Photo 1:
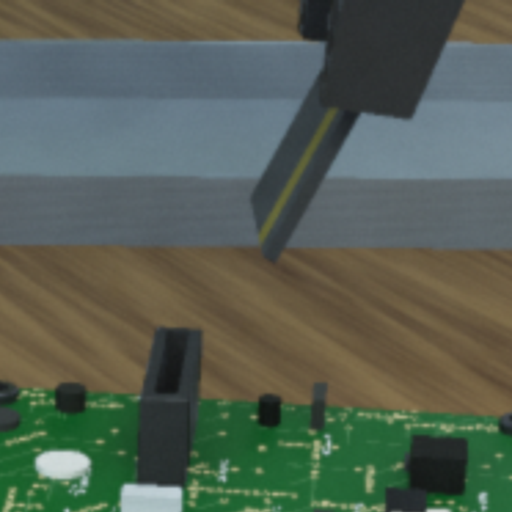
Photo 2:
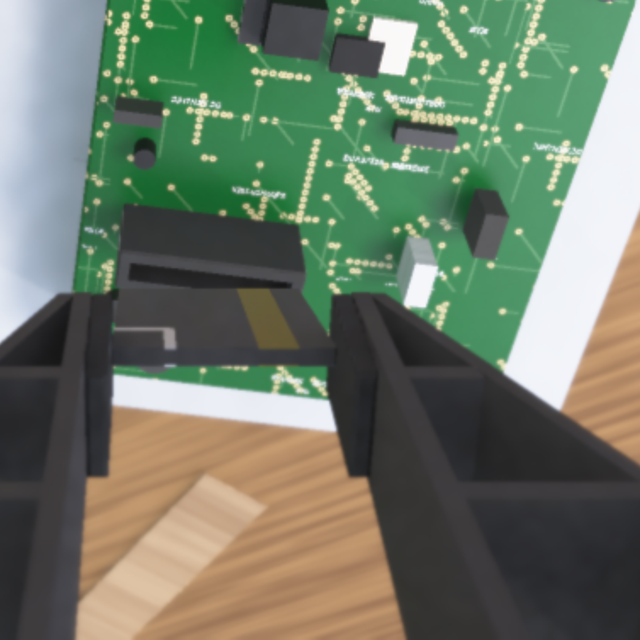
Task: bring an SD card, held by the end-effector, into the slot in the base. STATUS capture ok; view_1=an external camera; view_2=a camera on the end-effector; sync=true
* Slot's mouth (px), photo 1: [172, 361]
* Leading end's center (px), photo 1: [262, 230]
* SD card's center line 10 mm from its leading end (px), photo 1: [296, 169]
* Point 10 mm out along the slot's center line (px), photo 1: [175, 296]
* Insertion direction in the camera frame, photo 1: [0.00, 0.87, 0.49]
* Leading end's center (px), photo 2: [209, 296]
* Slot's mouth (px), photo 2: [210, 281]
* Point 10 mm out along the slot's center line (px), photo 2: [211, 321]
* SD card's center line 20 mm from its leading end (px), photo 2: [217, 330]
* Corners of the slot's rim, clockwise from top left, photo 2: [130, 262], [292, 282], [288, 300], [127, 280]
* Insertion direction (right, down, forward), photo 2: [0.03, -0.48, 0.88]
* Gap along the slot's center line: 19.9 mm
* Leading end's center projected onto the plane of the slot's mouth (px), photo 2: [207, 216]
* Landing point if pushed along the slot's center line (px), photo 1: [253, 360]
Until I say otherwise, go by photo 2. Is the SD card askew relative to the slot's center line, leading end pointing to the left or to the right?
Left
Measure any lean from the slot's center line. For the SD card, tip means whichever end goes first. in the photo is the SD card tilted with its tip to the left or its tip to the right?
left
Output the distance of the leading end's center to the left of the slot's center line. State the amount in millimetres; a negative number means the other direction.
0.2
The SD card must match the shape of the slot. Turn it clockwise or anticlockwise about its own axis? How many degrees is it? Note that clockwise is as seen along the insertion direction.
7.8 deg clockwise
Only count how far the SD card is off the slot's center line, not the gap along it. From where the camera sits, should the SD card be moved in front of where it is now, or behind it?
behind
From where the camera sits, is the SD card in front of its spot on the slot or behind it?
in front
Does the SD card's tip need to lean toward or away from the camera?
It needs to lean toward the camera.
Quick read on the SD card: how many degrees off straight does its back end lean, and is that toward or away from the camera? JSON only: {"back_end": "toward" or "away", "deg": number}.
{"back_end": "toward", "deg": 25.0}
